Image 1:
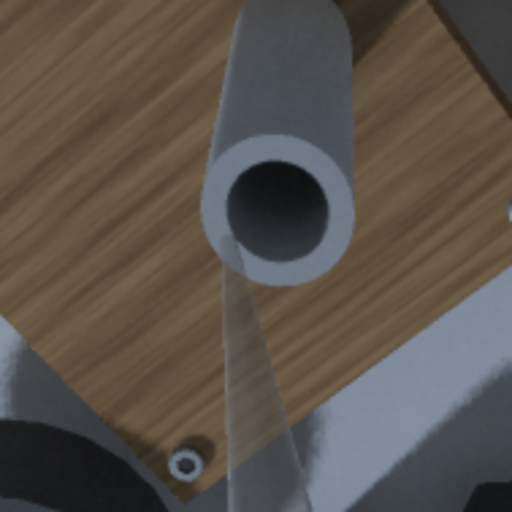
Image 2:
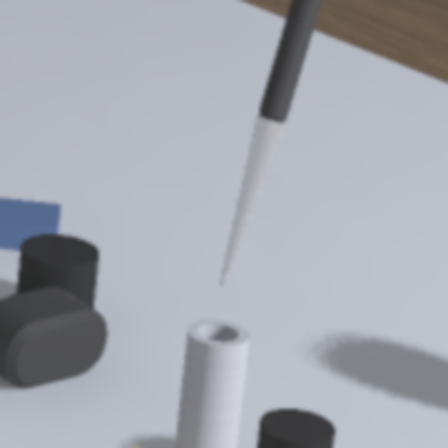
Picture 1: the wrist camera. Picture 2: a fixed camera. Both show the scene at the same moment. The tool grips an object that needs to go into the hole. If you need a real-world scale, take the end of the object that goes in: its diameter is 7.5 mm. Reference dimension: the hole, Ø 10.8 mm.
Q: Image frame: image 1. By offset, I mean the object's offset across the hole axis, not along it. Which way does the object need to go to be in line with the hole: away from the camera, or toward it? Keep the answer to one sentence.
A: It needs to go away from the camera.
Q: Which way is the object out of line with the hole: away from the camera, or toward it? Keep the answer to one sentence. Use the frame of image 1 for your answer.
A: It is out of line toward the camera.
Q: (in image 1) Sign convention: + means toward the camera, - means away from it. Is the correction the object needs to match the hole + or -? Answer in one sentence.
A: The correction is -.
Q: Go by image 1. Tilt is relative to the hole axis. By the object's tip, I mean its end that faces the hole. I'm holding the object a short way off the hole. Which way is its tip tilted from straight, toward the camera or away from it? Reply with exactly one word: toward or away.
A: toward
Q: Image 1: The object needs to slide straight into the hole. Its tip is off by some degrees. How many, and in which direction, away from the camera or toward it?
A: 13 degrees, toward the camera.
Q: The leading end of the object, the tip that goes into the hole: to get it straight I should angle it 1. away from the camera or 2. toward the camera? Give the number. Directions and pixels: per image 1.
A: 1
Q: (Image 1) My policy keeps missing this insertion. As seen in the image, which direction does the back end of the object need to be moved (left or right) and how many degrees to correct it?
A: Left, 9 degrees
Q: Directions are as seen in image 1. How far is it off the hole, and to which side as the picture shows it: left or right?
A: 4.5 mm to the left
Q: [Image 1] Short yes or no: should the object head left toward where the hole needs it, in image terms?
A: No
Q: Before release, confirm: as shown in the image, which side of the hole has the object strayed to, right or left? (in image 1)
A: Left
